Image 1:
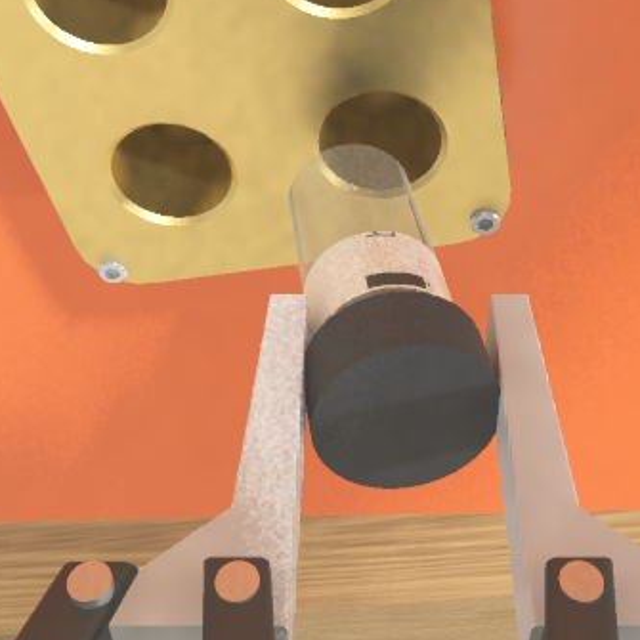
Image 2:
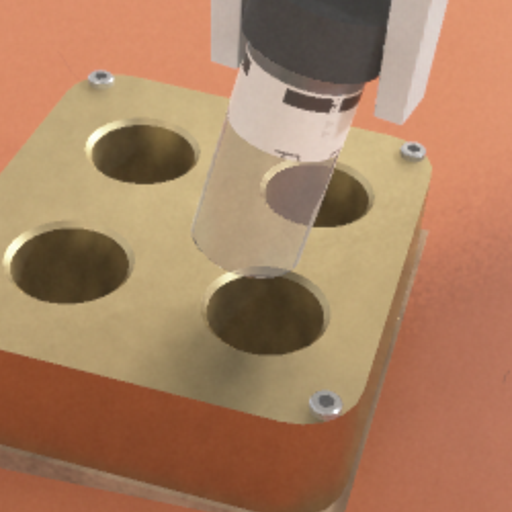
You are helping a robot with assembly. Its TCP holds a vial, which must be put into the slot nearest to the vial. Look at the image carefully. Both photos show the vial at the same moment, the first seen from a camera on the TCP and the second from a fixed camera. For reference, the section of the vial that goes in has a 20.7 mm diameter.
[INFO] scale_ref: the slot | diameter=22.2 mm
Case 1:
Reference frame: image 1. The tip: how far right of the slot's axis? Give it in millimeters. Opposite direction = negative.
-5.4

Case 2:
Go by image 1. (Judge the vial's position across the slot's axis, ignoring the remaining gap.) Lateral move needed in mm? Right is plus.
5.4 mm

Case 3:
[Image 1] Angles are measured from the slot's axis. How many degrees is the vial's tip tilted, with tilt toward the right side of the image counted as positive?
-9°

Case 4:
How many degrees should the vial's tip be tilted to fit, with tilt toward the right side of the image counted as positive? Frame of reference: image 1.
9°

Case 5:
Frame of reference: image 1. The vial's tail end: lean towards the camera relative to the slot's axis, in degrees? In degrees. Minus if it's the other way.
+8
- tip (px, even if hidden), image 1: [348, 194]
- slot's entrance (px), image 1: [380, 146]
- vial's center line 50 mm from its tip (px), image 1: [402, 400]
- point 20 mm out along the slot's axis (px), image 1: [381, 220]
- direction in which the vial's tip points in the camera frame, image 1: [-0.16, -0.55, 0.82]
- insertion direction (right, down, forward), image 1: [0.00, -0.66, 0.75]
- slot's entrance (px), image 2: [266, 309]
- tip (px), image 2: [245, 244]
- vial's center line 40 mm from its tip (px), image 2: [308, 58]
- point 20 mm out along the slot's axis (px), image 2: [274, 226]
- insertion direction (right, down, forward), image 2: [-0.13, 0.79, 0.59]
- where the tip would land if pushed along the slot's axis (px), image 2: [240, 298]
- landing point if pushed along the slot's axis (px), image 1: [349, 146]

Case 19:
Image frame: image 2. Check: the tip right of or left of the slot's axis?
left

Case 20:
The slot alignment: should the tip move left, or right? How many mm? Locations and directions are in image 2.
right, 5.0 mm
